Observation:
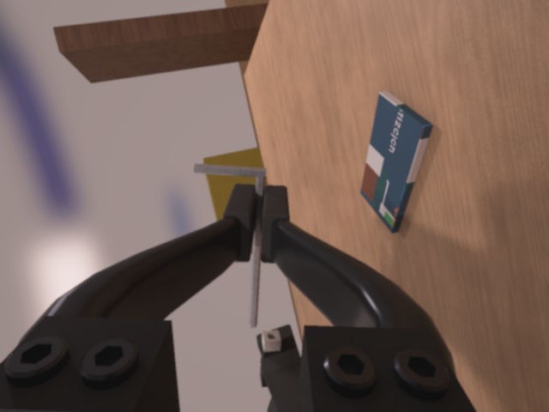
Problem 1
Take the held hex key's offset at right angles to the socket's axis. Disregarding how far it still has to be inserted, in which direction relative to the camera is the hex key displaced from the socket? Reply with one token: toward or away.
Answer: toward

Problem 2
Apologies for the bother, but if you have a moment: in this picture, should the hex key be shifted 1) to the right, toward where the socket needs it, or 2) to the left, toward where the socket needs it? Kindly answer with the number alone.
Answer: 1

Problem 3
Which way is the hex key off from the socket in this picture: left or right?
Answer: left
